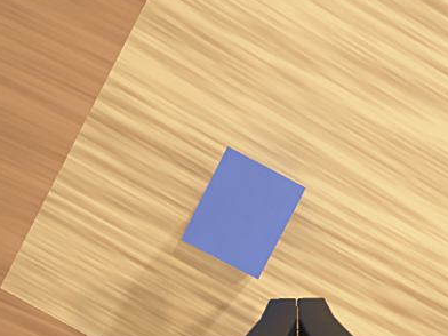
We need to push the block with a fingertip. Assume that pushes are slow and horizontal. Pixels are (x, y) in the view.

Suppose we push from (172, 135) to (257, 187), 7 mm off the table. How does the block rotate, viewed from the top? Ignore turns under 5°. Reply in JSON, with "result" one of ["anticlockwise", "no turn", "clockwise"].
{"result": "clockwise"}
